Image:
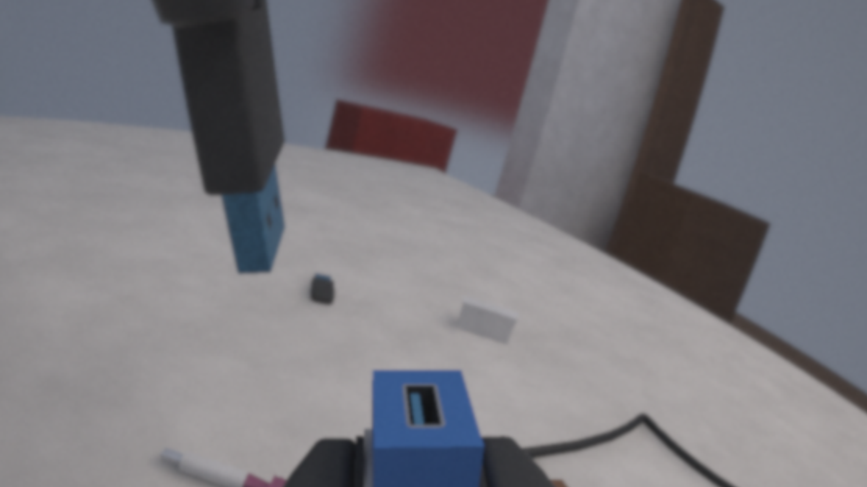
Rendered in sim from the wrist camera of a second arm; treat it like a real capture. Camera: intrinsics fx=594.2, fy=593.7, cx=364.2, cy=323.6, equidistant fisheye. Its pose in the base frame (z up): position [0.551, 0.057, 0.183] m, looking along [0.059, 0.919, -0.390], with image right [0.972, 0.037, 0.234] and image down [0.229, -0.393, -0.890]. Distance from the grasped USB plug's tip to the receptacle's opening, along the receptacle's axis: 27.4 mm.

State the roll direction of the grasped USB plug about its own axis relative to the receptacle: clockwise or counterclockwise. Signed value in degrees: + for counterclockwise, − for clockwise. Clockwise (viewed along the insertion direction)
-3

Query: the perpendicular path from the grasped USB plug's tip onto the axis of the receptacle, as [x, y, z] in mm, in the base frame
[22.1, 6.3, 5.4]

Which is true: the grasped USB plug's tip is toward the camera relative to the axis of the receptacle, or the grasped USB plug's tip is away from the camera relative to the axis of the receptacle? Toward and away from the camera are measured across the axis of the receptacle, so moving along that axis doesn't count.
toward

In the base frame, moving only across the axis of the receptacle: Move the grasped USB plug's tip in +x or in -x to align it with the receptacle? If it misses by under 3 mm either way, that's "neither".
+x

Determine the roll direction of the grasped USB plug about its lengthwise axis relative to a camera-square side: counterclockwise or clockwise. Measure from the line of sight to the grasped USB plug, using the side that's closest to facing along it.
clockwise

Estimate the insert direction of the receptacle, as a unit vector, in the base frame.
[0.23, 0.01, -0.97]

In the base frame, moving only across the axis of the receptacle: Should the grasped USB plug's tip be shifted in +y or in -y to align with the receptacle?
+y

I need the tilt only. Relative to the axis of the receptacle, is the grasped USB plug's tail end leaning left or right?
left

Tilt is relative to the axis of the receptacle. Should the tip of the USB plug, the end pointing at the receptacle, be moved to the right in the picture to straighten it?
No

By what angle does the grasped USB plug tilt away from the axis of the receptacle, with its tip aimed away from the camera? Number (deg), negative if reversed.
14

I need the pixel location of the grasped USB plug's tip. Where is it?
(262, 249)

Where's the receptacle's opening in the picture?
(422, 404)

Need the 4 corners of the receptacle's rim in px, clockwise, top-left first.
(405, 385), (433, 385), (441, 425), (410, 426)

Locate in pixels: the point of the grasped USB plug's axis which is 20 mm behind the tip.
(238, 107)

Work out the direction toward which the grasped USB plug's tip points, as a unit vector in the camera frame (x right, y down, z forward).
[0.07, 0.78, 0.62]

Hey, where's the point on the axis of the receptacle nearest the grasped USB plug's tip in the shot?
(430, 238)

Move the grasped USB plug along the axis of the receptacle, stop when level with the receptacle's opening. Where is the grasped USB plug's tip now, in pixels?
(275, 423)
